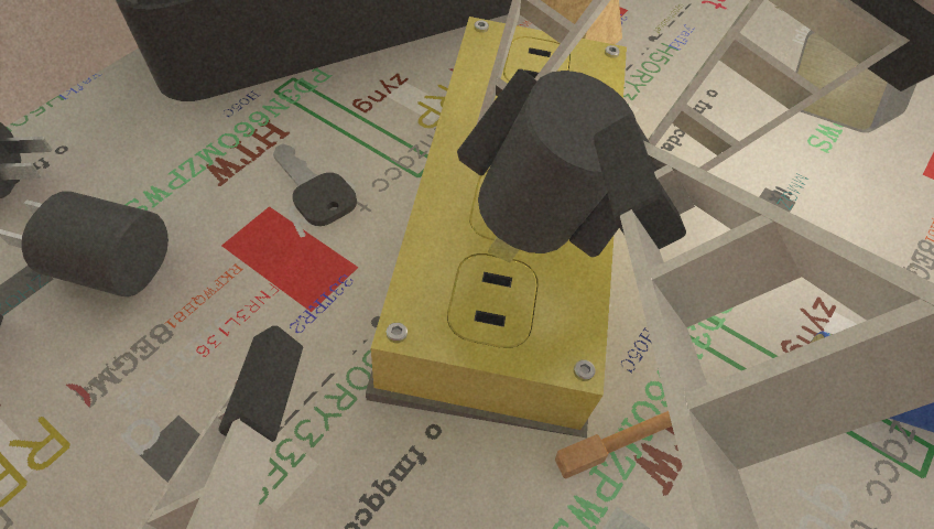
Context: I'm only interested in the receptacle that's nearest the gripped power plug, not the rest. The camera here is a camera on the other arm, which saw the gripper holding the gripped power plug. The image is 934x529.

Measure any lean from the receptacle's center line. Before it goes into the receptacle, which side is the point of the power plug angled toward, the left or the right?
It's angled toward the left.
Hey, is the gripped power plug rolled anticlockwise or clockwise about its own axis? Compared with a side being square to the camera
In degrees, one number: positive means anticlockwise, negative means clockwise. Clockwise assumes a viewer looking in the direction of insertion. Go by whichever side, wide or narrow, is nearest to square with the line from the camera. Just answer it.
10
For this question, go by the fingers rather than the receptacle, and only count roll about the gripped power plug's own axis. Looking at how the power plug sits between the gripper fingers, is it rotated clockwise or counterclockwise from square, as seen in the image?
Counterclockwise
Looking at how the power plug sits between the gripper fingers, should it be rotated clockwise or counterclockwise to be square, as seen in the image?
Clockwise
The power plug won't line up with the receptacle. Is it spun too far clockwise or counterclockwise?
It's spun 8° too far clockwise.
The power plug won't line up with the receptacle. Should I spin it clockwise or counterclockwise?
Spin it 8° counterclockwise.
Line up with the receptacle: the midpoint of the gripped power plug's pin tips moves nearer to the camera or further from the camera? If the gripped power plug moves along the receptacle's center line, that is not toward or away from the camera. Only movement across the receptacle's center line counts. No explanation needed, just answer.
nearer
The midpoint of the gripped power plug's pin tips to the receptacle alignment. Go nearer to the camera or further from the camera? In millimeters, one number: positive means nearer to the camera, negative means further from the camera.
8.0
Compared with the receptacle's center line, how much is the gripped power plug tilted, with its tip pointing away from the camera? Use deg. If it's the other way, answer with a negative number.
0
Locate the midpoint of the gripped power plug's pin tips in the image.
(506, 237)
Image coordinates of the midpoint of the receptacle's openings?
(493, 298)
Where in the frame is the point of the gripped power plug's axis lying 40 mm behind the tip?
(572, 137)
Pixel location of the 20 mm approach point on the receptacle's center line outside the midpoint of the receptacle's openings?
(503, 257)
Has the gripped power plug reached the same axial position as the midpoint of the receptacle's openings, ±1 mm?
no
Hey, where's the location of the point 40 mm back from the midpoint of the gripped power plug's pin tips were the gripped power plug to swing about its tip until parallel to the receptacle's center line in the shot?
(531, 124)
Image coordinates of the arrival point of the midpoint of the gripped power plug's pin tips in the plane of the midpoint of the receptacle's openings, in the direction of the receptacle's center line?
(497, 274)
